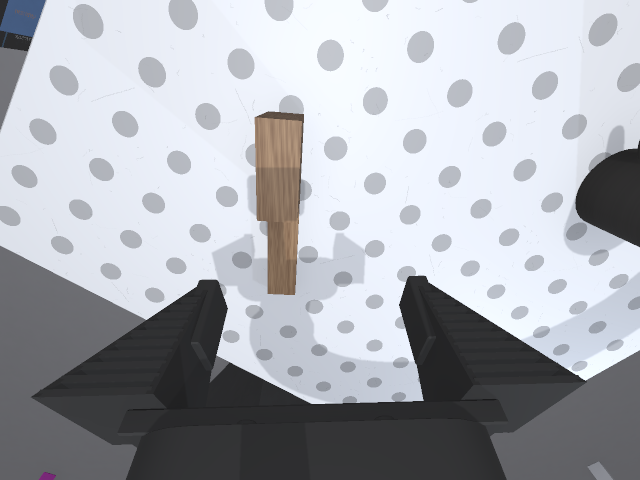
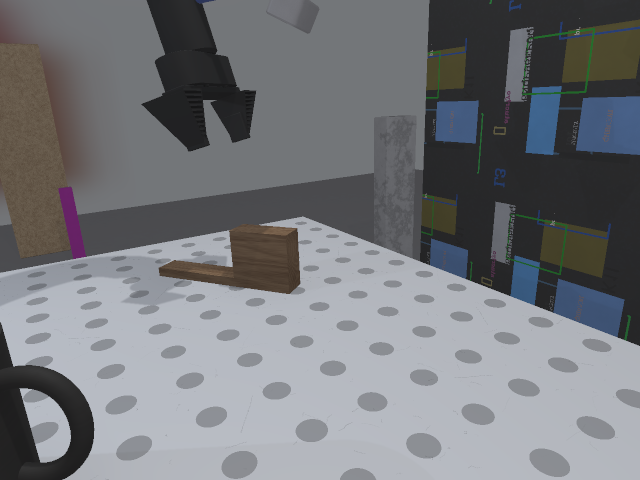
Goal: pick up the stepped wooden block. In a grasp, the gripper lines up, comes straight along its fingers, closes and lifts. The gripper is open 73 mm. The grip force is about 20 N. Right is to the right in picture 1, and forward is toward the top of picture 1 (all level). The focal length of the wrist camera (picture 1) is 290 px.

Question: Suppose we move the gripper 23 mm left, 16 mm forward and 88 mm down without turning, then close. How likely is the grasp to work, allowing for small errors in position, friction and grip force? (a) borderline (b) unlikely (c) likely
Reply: a
